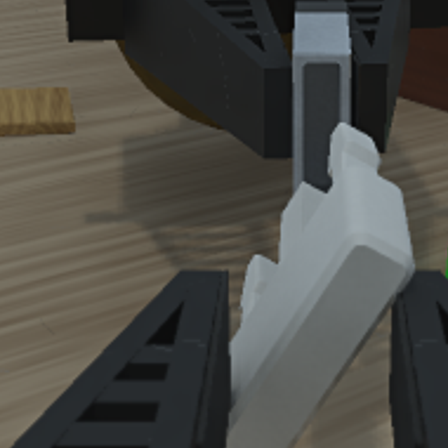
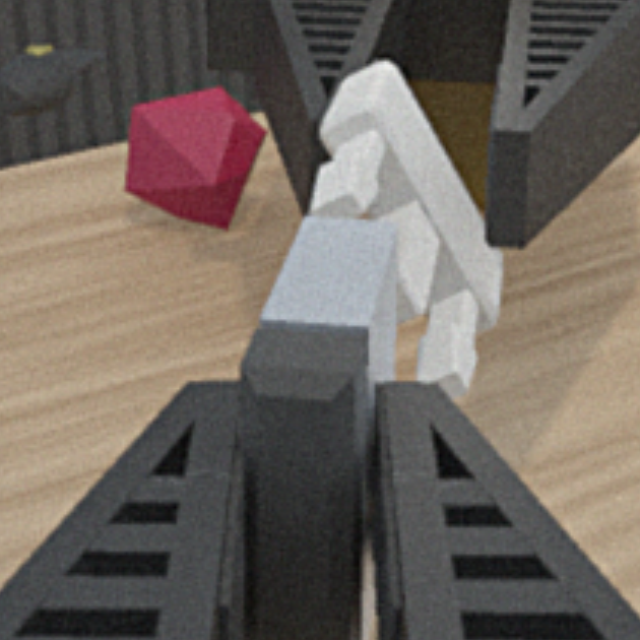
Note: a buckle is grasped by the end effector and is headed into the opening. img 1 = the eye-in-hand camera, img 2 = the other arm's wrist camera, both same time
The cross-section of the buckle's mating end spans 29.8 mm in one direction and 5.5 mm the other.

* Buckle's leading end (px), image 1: x=308, y=205
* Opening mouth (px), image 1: x=321, y=153
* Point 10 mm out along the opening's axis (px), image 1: x=321, y=178
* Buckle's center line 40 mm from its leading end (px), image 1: x=307, y=353
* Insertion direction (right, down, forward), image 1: [-0.01, -0.34, 0.94]
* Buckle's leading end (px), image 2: x=389, y=303
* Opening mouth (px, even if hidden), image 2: x=349, y=374
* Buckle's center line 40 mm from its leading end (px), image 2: x=421, y=181
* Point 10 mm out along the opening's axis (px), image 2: x=362, y=330
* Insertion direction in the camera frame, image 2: [-0.16, 0.32, -0.93]
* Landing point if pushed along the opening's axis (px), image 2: x=369, y=380
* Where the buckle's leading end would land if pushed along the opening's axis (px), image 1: x=309, y=157
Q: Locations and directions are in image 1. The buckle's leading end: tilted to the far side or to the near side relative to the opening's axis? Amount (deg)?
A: 0°
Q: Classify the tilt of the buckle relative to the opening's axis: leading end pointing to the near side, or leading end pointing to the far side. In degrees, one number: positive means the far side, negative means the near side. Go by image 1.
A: 0
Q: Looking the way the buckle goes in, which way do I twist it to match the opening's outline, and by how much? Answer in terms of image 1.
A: Counterclockwise, 30°
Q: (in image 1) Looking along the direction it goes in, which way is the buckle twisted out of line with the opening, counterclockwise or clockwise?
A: It's twisted 30° clockwise out of line.
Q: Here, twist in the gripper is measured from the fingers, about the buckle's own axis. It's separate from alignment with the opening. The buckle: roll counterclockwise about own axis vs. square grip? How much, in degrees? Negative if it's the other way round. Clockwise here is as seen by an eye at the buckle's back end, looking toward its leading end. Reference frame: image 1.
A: -30
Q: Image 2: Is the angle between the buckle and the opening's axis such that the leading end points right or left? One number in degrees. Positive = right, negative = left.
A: 0
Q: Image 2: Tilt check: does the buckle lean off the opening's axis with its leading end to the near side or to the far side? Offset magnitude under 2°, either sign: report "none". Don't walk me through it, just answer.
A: none
